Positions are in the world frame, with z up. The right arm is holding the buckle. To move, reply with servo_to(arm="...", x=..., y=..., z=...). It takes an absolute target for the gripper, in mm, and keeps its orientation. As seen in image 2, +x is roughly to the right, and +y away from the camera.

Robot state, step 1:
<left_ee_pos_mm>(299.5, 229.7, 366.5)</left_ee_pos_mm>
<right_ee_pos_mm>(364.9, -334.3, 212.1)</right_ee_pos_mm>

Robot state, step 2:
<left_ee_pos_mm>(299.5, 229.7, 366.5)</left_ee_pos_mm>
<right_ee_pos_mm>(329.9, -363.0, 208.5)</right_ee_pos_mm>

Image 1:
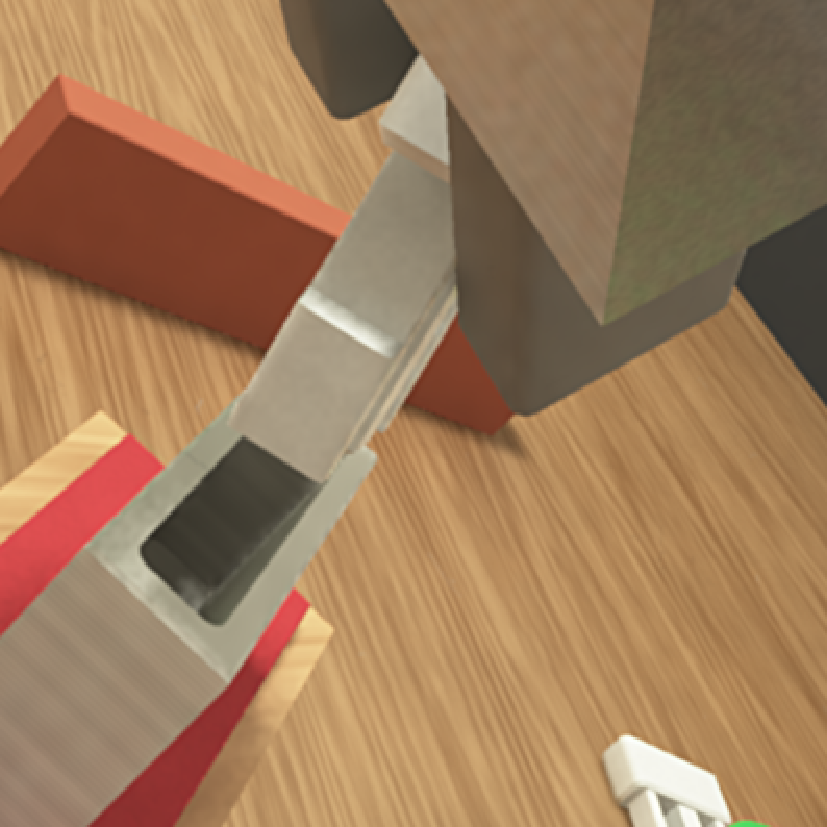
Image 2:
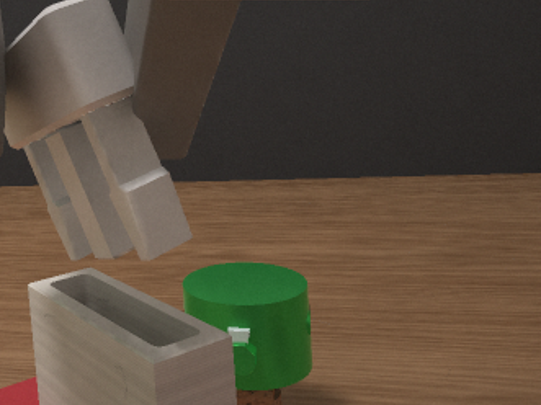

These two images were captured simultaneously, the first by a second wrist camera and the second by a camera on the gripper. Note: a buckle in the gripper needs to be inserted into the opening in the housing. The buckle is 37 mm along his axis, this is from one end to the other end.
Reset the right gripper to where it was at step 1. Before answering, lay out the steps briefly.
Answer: Now at (329.9, -363.0, 208.5)
Move by (35.0, 28.7, 3.6)
x: 329.9 + 35.0 = 364.9
y: -363.0 + 28.7 = -334.3
z: 208.5 + 3.6 = 212.1
Answer: servo_to(arm="right", x=364.9, y=-334.3, z=212.1)
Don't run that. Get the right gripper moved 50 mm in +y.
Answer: servo_to(arm="right", x=329.9, y=-313.0, z=208.5)
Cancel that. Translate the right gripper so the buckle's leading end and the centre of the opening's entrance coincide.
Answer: servo_to(arm="right", x=328.3, y=-358.4, z=198.0)
